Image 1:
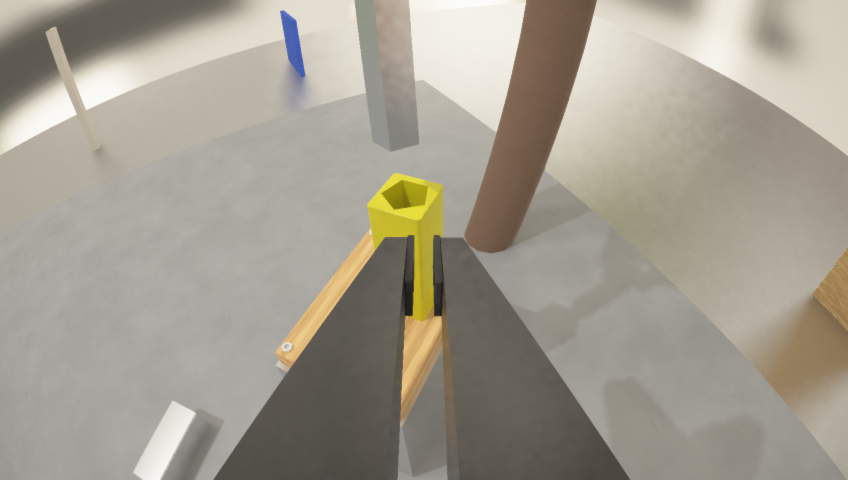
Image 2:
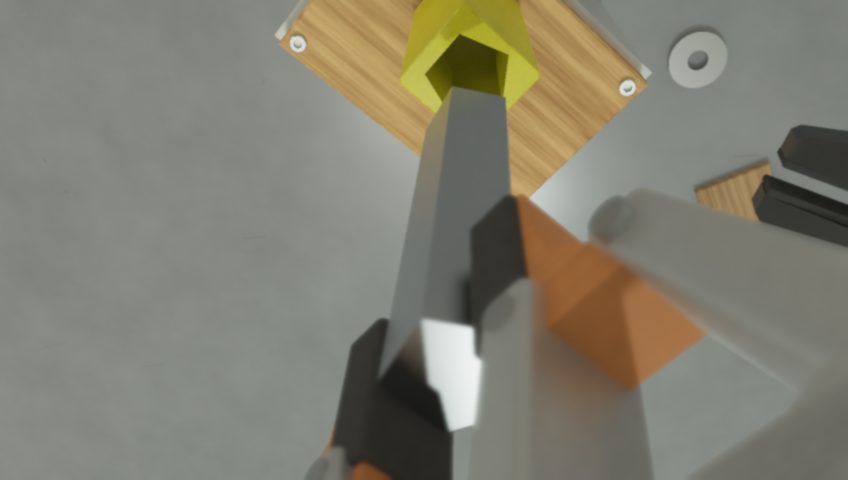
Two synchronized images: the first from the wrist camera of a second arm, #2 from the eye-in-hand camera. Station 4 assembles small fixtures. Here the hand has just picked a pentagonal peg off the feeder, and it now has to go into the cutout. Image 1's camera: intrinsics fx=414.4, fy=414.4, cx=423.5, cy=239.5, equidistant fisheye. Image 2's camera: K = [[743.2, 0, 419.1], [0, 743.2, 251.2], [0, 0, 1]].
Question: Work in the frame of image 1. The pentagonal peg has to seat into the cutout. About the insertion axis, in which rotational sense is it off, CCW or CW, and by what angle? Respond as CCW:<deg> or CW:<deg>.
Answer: CCW:12
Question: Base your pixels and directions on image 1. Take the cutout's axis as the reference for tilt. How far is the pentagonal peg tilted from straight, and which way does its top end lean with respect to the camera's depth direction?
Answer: 2 degrees, top end away from the camera
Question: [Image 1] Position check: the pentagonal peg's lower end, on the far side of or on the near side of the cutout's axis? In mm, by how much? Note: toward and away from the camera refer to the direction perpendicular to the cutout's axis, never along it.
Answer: near side, 0.5 mm
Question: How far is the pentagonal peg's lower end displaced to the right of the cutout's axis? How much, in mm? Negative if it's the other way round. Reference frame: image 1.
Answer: -1.9
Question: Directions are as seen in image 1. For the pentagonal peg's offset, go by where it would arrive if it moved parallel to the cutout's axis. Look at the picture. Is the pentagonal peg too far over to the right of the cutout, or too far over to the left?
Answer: left
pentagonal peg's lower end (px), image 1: (397, 139)
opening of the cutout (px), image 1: (405, 194)
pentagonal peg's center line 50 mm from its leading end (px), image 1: (385, 18)
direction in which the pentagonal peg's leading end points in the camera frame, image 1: [0.05, 0.73, 0.68]
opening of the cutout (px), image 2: (469, 77)
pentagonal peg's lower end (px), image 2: (470, 126)
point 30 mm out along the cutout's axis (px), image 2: (470, 119)
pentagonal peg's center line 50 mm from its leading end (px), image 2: (463, 240)
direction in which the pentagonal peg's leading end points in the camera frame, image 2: [0.08, -0.53, 0.85]
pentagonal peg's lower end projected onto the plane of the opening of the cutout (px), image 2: (469, 85)
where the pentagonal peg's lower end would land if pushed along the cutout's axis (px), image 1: (401, 195)
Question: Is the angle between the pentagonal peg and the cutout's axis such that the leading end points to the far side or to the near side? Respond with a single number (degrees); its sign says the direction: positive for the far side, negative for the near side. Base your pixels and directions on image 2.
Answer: -1
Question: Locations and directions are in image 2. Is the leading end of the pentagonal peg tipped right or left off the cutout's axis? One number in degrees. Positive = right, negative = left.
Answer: +2
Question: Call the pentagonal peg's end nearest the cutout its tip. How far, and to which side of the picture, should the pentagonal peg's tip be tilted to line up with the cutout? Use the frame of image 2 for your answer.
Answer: 2° to the left
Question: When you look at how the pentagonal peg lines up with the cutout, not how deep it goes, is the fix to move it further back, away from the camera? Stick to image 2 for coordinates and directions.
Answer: No
